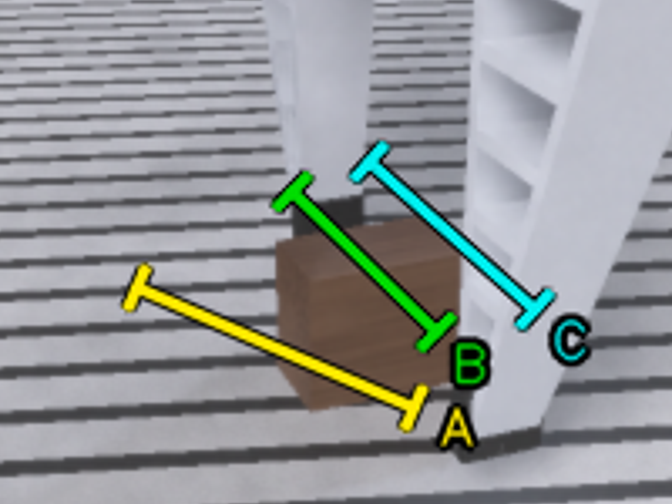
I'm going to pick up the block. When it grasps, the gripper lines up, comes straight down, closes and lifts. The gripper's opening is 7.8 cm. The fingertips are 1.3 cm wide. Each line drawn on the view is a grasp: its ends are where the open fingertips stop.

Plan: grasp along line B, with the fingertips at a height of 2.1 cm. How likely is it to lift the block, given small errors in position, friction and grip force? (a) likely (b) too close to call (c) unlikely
a
